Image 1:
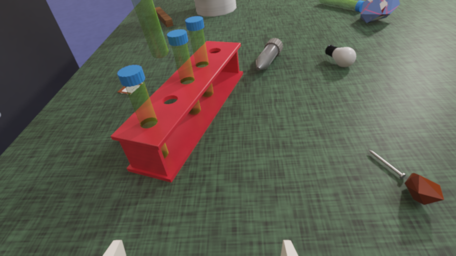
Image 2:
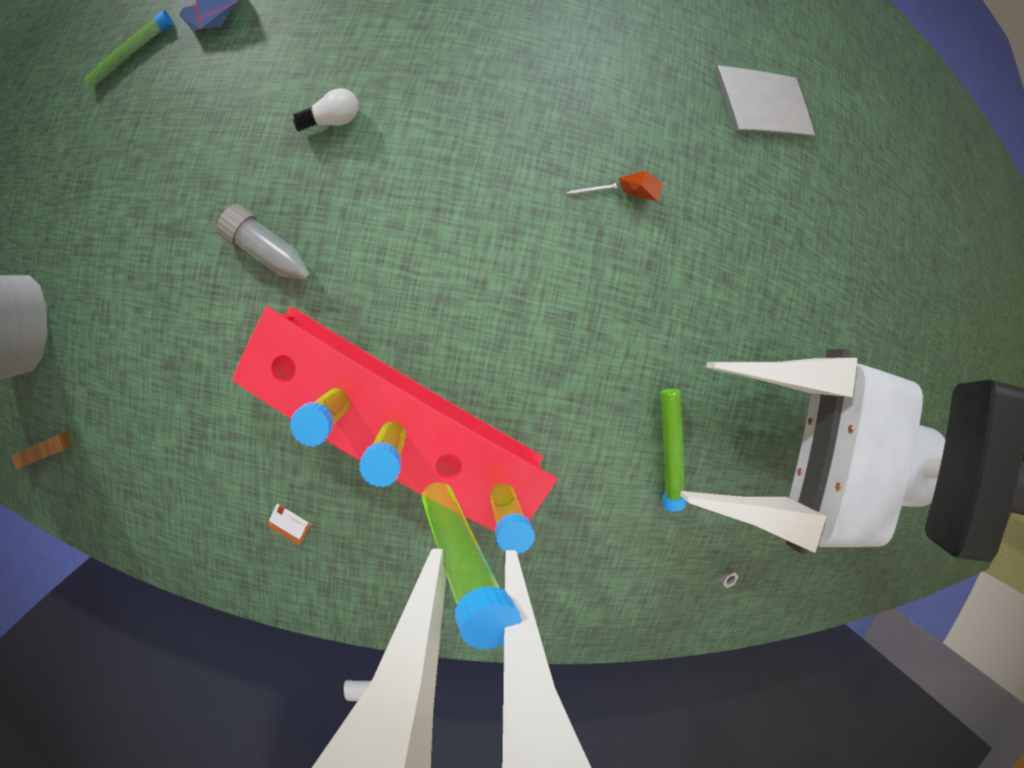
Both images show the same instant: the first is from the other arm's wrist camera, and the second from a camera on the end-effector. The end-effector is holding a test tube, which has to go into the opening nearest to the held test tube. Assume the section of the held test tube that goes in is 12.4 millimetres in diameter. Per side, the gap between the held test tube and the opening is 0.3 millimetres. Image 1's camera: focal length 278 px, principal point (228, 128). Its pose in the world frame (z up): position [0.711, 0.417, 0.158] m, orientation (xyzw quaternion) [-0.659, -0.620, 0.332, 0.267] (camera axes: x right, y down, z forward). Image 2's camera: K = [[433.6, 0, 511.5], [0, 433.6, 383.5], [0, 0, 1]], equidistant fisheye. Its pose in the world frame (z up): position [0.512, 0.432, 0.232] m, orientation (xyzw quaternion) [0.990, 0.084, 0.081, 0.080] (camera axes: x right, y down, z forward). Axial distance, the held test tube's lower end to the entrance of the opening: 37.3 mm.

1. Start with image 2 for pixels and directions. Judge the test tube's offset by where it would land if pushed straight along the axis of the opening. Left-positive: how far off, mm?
4.9 mm
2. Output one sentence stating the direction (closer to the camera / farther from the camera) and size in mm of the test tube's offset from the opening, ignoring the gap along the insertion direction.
The test tube is 1.8 mm closer to the camera.
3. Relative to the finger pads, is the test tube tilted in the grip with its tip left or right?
Left
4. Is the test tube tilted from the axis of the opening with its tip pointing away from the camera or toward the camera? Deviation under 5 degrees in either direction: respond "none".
none
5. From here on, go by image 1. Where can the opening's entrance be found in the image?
(170, 99)
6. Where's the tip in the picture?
(160, 53)
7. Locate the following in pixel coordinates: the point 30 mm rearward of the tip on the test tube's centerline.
(147, 15)
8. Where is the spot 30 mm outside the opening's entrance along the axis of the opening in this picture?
(160, 66)
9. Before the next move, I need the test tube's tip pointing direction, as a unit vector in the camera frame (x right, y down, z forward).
[0.10, 0.64, 0.76]
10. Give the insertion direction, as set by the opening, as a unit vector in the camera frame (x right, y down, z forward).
[0.11, 0.76, 0.64]
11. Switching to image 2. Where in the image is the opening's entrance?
(448, 466)
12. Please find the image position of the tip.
(437, 495)
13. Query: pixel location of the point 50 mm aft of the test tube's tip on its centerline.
(466, 568)
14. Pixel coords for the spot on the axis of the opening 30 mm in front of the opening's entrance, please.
(449, 492)
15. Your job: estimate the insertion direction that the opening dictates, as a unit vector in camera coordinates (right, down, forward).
[-0.15, -0.17, 0.97]
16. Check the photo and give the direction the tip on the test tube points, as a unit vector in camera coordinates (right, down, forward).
[-0.32, -0.20, 0.93]
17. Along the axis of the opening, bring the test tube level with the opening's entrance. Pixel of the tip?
(438, 463)
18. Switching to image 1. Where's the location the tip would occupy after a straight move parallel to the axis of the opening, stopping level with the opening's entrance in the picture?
(172, 96)
